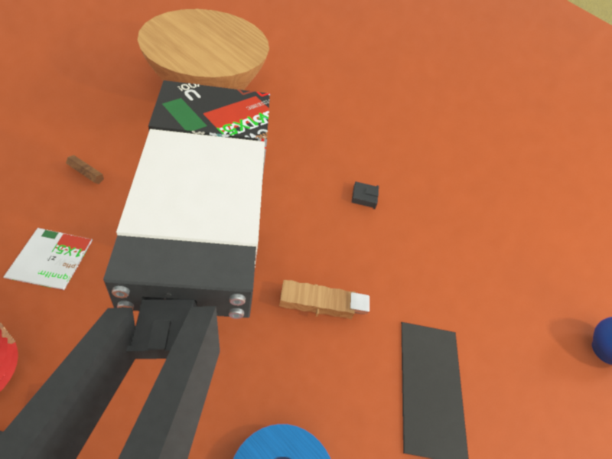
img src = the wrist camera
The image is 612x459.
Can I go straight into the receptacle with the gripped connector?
Not yet. Twist the gripped connector 9.4 deg clockwise, as seen from its tail end. Then push it straight in.
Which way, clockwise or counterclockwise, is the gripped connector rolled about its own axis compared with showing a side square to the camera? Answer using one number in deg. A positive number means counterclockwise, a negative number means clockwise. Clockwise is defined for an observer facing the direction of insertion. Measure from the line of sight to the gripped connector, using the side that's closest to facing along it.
19.3
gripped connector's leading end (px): [170, 303]
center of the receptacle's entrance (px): [169, 303]
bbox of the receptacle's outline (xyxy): [141, 296, 197, 309]
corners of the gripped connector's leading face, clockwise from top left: [141, 299], [194, 298], [197, 307], [146, 307]
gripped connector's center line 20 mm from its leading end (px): [159, 353]
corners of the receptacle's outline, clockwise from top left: [141, 296], [196, 300], [197, 309], [143, 305]
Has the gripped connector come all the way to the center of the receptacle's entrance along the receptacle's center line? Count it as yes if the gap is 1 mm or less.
yes
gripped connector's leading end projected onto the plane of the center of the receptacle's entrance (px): [170, 303]
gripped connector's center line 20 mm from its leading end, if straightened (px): [159, 353]
